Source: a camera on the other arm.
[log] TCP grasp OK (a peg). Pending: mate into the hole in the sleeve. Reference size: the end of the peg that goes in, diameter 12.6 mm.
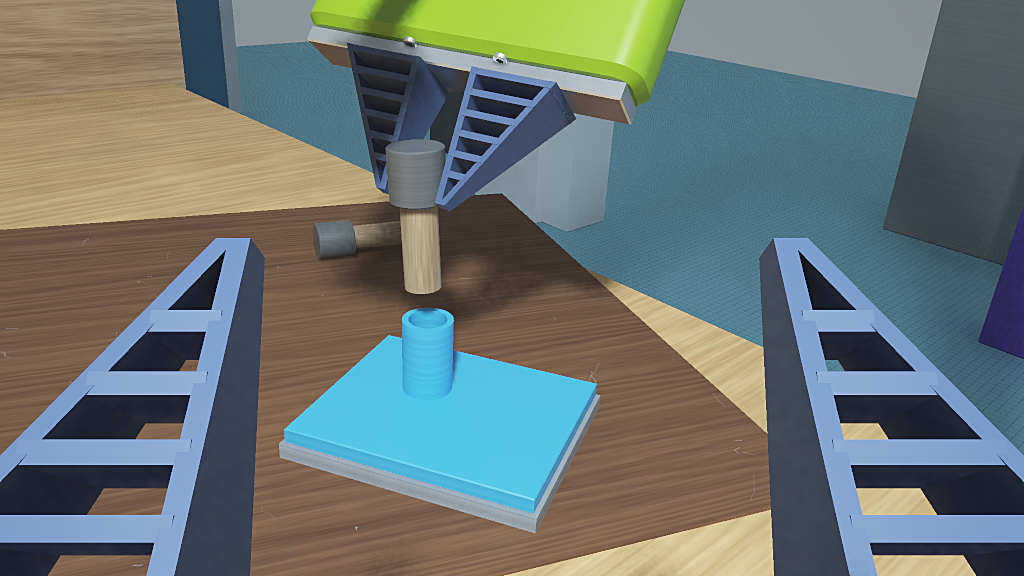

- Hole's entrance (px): (427,319)
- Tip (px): (423,286)
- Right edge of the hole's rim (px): (447,319)
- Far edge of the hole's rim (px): (428,310)
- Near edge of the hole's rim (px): (427,328)
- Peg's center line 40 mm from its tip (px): (416,172)
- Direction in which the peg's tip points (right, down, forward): [0.01, 0.92, 0.40]
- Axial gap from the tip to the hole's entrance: 12 mm
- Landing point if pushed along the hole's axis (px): (423,318)
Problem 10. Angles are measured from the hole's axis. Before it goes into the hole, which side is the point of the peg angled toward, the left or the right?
It's angled toward the right.
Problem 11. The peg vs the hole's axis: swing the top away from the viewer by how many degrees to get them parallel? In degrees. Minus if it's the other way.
-2
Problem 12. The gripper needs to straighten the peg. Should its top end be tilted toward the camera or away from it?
toward
